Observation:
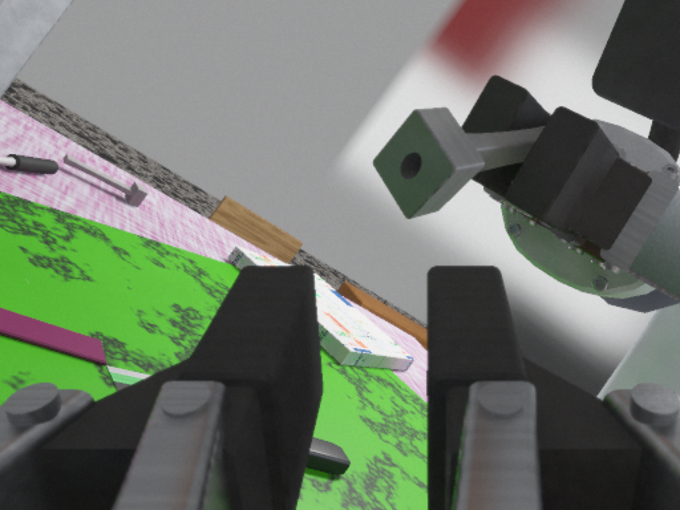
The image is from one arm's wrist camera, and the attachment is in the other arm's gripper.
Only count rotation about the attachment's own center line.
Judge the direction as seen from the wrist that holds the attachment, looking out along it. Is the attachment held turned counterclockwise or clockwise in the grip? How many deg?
Counterclockwise, 25.7 deg

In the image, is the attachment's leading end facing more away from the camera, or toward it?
Toward
